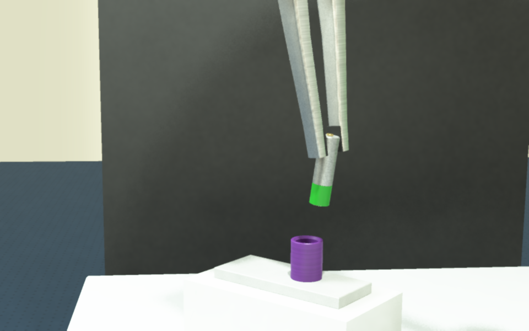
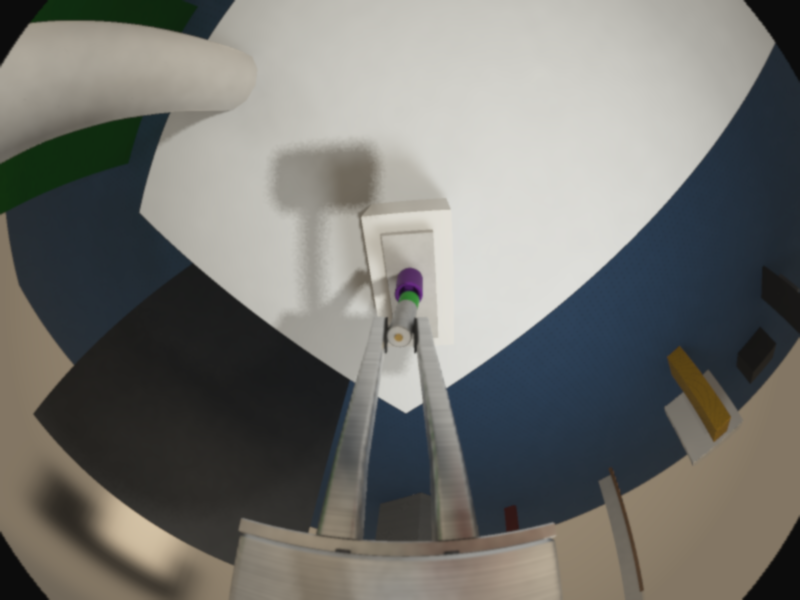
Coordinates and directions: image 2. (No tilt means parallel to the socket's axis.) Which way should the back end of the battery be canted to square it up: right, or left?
It should be canted right.
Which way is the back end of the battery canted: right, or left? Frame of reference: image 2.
It's canted left.
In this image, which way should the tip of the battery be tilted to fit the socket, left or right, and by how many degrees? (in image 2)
Left, 5 degrees
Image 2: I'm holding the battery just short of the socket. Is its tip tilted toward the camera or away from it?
Away from the camera.
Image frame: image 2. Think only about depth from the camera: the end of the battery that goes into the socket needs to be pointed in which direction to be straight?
Toward the camera
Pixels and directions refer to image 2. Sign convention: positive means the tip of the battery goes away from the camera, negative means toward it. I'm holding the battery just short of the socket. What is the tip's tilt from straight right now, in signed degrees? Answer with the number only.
6
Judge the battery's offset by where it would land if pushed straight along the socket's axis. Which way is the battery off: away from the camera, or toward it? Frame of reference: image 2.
toward
